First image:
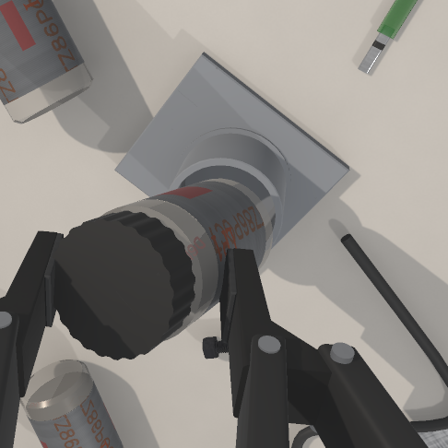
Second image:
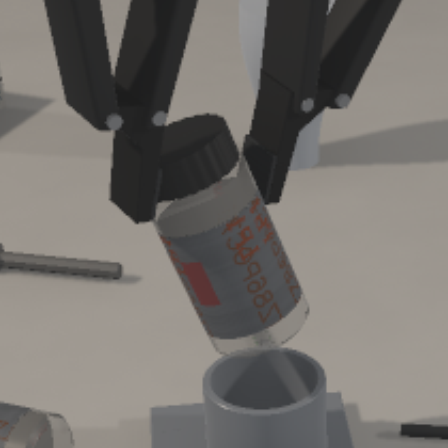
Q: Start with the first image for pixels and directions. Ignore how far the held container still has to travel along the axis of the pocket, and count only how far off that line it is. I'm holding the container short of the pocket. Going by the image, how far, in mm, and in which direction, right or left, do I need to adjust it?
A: 2 mm, left
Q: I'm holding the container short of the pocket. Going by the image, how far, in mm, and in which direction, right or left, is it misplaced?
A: 2 mm, right
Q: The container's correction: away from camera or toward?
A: Away from the camera.
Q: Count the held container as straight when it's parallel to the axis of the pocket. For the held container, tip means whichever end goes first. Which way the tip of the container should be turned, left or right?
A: It should be turned to the left.
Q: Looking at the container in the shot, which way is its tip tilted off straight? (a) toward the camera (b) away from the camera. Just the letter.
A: b
